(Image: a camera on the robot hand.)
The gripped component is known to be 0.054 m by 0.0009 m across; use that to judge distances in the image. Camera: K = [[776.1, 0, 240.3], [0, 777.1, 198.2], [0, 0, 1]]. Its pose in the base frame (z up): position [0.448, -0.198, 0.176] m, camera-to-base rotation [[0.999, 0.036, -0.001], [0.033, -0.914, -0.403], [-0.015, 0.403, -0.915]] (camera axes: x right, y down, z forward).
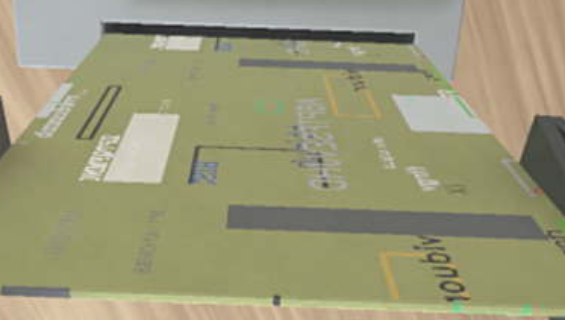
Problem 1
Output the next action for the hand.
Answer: It's lined up and straight, so push it straight in.

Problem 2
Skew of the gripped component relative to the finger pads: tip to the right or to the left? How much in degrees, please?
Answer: 0°

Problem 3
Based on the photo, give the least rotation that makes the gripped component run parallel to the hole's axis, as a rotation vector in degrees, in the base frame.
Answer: [0, 0, 0]

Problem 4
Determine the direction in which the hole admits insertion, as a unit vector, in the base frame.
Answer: [0.00, 0.00, -1.00]

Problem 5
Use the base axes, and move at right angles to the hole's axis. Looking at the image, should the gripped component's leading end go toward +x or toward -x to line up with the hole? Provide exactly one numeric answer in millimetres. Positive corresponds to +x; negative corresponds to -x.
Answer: -0.2
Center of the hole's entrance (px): (259, 34)
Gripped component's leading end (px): (260, 41)
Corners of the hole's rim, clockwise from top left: (103, 22), (415, 33), (414, 46), (103, 35)
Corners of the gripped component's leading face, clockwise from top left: (113, 33), (408, 44), (407, 49), (113, 39)
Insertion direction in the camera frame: [0.02, -0.40, 0.92]
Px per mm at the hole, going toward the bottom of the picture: 5.6
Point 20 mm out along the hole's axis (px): (260, 61)

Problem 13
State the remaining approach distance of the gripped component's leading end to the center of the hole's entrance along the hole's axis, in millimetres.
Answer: Hard to tell from nearly end-on: about 0 to 9 mm. A side view would help.
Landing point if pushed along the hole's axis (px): (260, 37)
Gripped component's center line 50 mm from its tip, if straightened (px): (264, 137)
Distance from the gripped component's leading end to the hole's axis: 0.5 mm
